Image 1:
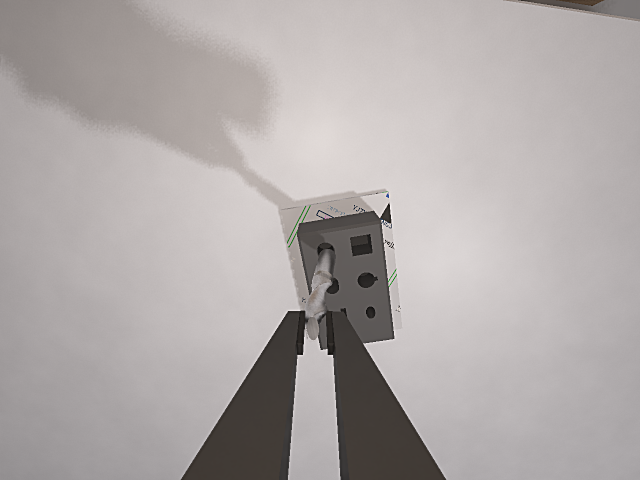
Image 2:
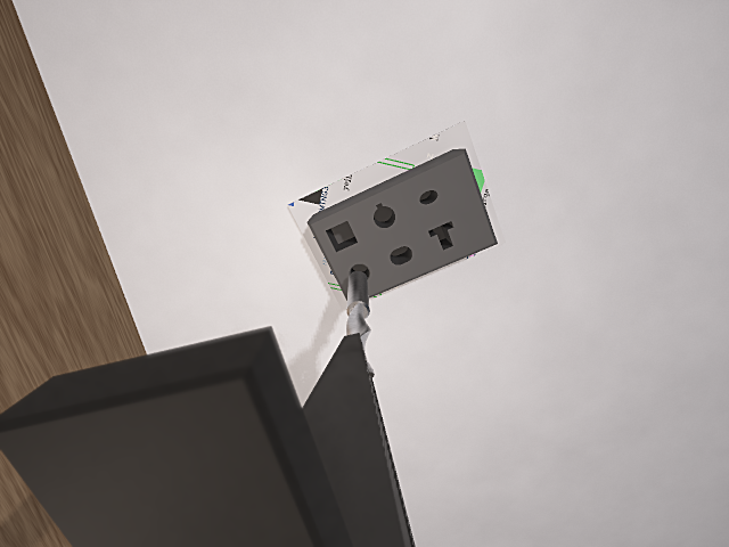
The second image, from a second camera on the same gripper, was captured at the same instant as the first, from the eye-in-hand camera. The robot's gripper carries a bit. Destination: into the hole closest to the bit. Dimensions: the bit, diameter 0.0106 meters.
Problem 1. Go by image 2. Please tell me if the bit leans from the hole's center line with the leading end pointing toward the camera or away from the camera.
Toward
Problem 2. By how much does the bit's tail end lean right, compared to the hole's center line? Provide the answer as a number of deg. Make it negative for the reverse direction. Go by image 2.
1
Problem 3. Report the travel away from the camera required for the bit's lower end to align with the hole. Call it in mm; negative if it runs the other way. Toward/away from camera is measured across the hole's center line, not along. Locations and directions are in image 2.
0.7
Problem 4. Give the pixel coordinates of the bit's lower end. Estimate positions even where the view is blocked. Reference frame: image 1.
(327, 256)
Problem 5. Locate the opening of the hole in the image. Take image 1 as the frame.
(325, 251)
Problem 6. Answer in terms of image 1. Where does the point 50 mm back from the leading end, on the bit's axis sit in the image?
(319, 293)
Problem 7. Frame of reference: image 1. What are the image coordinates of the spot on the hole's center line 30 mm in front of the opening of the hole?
(327, 269)
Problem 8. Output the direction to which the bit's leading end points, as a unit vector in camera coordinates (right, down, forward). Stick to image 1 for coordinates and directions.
[0.10, -0.31, 0.95]
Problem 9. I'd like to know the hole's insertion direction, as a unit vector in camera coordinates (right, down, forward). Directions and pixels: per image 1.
[-0.01, -0.32, 0.95]
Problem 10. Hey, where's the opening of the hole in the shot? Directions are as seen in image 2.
(359, 273)
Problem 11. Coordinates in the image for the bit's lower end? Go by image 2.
(357, 279)
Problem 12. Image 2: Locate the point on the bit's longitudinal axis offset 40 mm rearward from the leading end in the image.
(358, 318)
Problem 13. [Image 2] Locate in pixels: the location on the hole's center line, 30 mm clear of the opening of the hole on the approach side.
(359, 293)
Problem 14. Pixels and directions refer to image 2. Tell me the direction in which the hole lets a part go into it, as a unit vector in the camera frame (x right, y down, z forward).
[-0.01, -0.32, 0.95]
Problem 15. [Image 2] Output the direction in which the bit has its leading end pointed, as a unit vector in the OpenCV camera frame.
[-0.03, -0.41, 0.91]
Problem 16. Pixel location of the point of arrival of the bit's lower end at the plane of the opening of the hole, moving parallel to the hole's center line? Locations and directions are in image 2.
(357, 272)
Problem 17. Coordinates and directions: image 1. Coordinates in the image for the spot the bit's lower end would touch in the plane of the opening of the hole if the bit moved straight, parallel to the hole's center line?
(327, 250)
